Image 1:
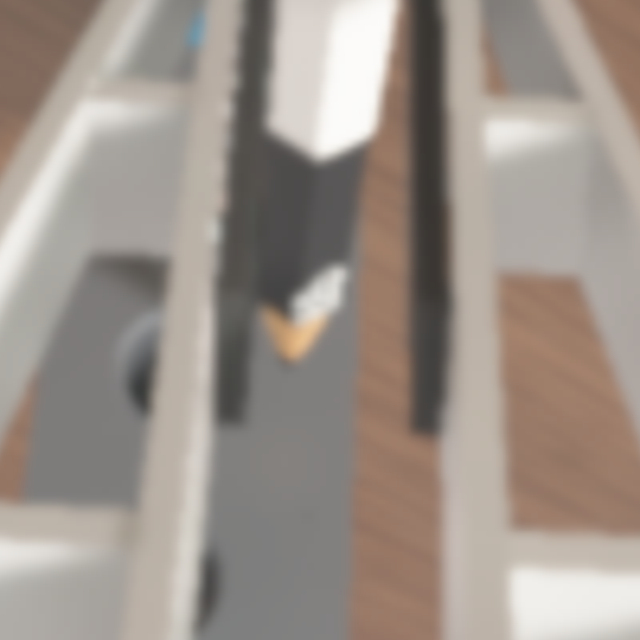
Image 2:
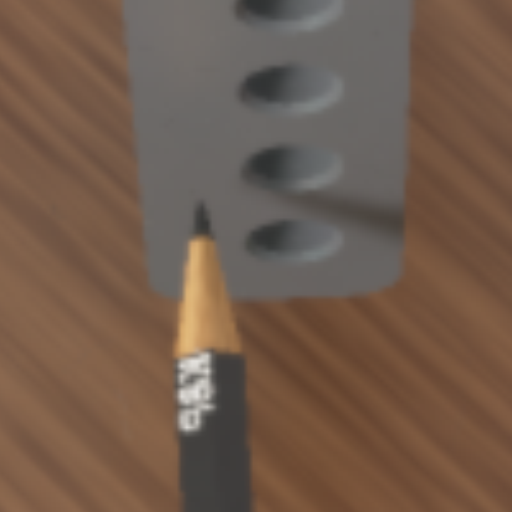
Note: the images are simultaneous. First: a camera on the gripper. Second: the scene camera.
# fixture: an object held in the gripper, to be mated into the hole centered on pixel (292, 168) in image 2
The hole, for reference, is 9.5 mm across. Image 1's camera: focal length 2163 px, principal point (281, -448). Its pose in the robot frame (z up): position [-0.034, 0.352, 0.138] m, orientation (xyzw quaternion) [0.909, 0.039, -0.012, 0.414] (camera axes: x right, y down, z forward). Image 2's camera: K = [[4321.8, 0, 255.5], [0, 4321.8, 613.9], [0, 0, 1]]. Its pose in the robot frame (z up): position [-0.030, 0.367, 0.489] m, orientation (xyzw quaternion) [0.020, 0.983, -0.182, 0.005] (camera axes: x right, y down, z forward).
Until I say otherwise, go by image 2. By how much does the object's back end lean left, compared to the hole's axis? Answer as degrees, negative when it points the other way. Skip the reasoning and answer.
-1
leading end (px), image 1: (287, 362)
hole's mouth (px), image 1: (174, 368)
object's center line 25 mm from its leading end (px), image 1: (301, 249)
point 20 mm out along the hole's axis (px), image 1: (180, 281)
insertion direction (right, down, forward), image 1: [-0.06, 0.65, 0.75]
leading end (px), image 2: (200, 204)
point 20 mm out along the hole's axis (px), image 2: (299, 334)
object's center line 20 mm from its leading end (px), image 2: (209, 371)
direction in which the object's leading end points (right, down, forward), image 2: [-0.05, -0.93, 0.36]
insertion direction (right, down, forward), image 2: [-0.04, -0.93, 0.36]
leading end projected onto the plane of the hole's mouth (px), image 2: (199, 172)
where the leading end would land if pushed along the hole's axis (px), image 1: (284, 378)
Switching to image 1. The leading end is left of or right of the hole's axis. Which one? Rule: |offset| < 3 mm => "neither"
right
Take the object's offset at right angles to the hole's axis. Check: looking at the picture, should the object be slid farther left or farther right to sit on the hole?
Farther left
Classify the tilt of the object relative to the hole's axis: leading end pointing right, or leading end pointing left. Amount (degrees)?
1 degree right
